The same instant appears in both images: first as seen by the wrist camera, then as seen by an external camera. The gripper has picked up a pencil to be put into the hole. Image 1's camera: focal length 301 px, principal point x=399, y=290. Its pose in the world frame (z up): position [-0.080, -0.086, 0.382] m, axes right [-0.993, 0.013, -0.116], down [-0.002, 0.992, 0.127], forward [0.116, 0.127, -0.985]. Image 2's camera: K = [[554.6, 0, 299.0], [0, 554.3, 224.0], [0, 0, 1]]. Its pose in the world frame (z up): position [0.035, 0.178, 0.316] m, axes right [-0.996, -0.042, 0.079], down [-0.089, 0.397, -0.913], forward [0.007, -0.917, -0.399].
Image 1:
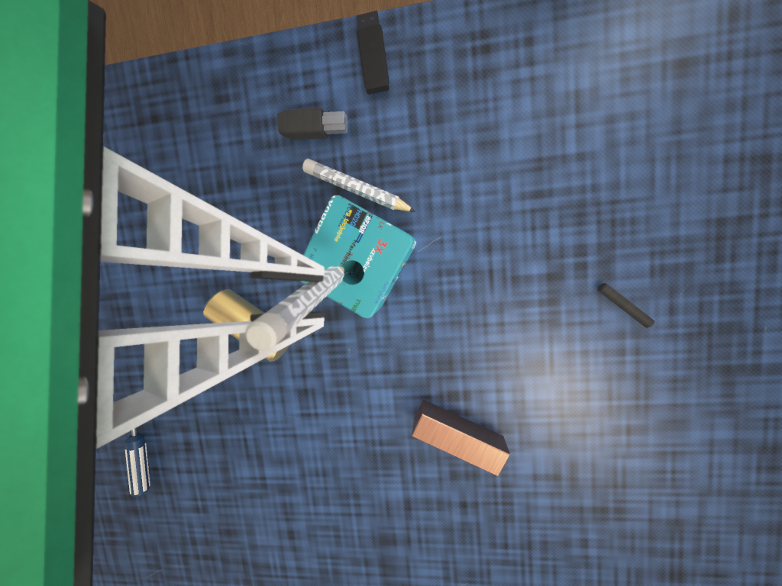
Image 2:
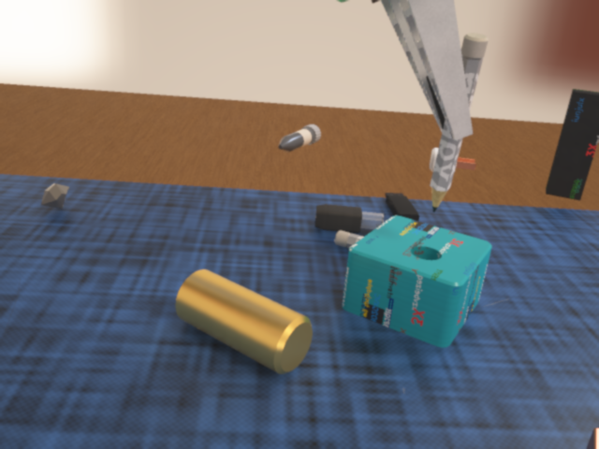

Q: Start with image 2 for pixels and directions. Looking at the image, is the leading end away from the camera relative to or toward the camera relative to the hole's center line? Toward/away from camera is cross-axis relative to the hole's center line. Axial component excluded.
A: Away
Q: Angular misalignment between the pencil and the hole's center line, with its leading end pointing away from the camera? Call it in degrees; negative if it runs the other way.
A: 10.6
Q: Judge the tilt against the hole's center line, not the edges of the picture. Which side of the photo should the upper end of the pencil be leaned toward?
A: The left.
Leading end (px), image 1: x=343, y=267
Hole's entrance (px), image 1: x=352, y=272
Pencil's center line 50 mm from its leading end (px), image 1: x=307, y=297
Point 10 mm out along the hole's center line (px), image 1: x=347, y=273
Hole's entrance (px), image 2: x=426, y=253
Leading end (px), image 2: x=433, y=211
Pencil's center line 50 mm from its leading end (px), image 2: x=456, y=117
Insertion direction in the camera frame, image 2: [-0.08, 0.91, 0.40]
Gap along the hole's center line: 20.9 mm
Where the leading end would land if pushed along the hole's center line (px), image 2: x=426, y=249
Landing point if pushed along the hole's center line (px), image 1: x=353, y=266
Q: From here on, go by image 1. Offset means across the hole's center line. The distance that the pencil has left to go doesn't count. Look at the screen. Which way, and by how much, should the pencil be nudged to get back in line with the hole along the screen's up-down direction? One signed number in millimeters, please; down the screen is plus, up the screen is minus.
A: +3.8 mm
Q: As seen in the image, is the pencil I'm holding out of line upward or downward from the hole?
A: upward
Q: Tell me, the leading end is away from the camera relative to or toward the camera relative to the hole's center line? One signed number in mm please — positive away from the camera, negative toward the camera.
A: -1.8
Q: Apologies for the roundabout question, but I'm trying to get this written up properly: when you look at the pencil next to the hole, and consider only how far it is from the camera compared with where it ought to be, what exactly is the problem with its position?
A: It's too close to the camera
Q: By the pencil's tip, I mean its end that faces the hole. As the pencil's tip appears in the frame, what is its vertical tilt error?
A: Tip tilted up
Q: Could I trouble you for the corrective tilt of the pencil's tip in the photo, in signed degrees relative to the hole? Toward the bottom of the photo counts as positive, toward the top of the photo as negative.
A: +10.6°
